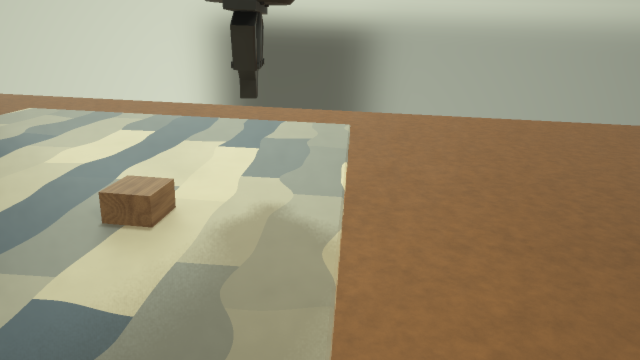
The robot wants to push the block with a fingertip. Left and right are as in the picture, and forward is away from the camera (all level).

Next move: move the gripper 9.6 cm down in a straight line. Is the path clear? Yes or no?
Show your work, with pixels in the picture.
Path of the gripper's tip: (249, 97) to (250, 220)
Height above the table: 9.1 cm to -0.5 cm
After 9.1 cm, a finger hits the table at (257, 215).
Answer: No
